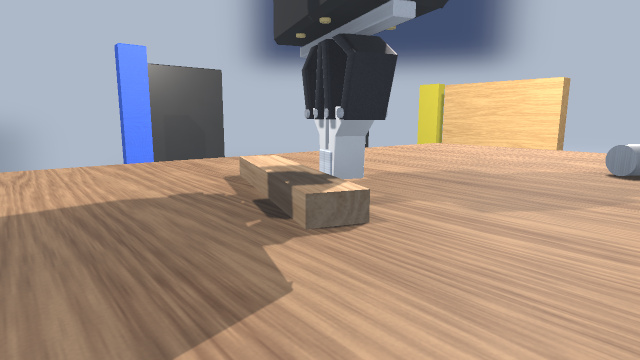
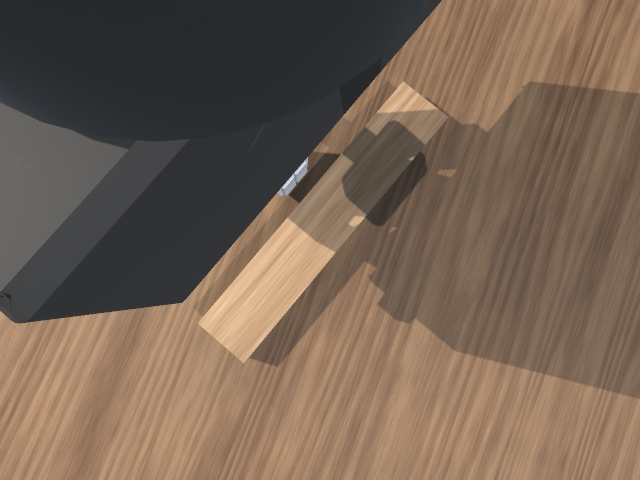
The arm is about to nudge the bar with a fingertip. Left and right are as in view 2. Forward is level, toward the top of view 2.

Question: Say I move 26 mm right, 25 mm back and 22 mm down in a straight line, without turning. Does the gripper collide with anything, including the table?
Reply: Yes
